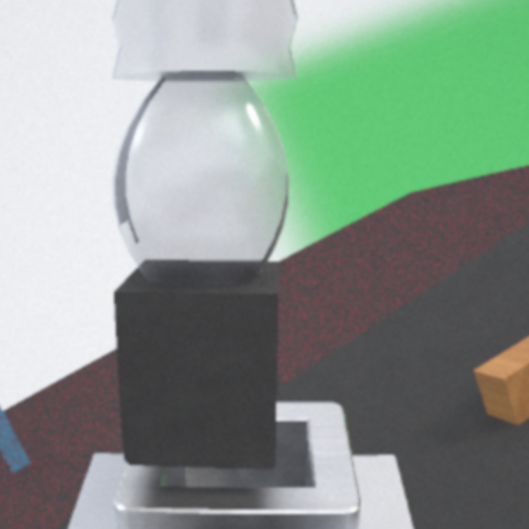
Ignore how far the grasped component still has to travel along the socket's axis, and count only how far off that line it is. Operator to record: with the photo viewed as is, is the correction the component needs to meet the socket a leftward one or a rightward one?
Rightward
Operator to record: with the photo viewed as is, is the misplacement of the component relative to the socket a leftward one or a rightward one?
Leftward
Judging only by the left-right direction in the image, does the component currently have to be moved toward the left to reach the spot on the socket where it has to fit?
No
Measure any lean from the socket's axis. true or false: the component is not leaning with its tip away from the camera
true
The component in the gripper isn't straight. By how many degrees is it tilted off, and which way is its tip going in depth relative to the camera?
3°, tip toward the camera
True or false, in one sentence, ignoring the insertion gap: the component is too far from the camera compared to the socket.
False, it is not too far from the camera.
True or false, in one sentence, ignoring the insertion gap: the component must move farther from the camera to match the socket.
True, it must move farther from the camera.
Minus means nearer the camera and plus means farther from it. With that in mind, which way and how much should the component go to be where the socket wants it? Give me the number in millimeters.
+1.6 mm
